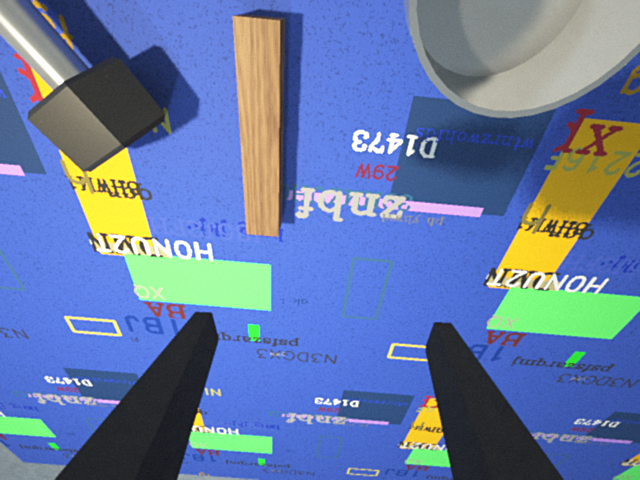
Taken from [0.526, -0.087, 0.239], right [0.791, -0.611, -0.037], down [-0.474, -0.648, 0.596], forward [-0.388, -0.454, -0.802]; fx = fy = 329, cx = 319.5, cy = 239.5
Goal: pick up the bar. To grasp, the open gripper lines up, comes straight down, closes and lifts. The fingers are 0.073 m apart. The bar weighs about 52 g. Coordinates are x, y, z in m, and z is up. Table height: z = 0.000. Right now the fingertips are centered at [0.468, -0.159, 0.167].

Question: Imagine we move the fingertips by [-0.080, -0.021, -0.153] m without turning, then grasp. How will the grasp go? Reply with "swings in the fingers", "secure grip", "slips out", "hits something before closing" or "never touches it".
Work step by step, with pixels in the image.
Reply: Open fingertips: [224, 227] and [311, 230]
Their height above the table: 0.014 m
Way in: clear.
The fingers overlap it by 0.008 m from their tips.
Width at the pads: 0.026 m
Once gripped, the pads press on it head-on.
Weight: about 52 g
Center of mass: [262, 142], 0.071 m horizontally from the middle of where it's gripped
The pads can hold that.
Answer: secure grip
